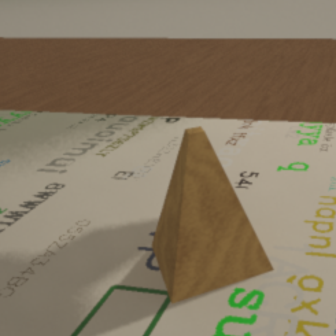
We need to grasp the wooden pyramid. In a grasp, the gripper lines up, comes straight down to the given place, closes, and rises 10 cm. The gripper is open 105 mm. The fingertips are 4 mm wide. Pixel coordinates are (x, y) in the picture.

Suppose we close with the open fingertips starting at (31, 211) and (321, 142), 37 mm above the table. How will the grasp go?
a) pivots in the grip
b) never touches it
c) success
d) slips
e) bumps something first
c
